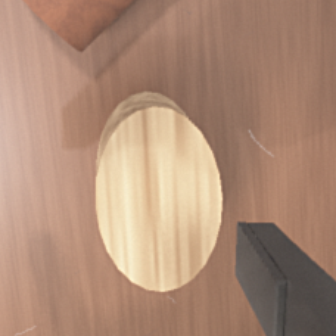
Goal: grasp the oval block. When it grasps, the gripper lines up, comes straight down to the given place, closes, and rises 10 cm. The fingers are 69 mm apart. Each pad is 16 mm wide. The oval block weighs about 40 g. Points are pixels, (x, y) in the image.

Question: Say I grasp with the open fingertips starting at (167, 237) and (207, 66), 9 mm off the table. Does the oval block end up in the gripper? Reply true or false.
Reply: false
